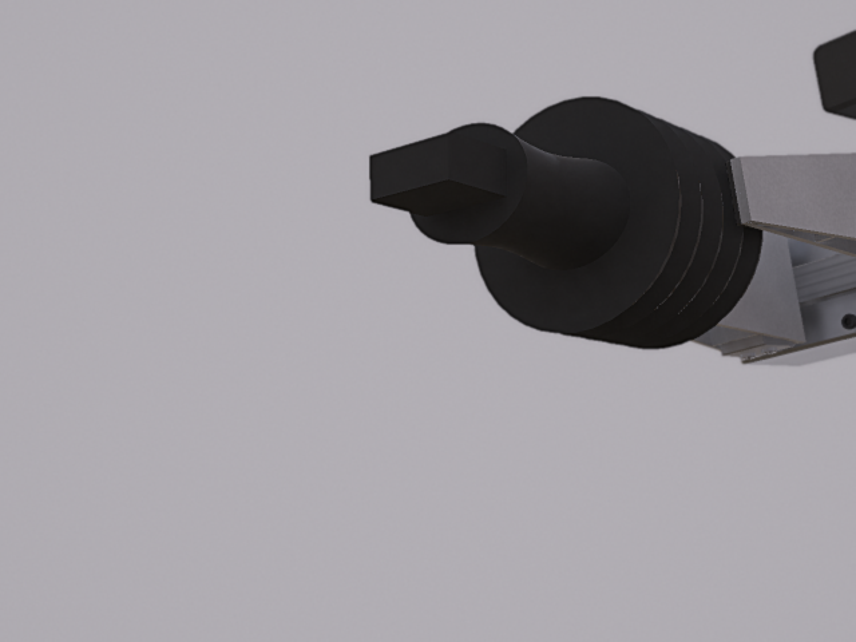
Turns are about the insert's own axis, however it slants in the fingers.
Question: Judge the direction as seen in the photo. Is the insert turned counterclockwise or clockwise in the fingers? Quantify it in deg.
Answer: Clockwise, 5°

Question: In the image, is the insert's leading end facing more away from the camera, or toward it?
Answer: Toward
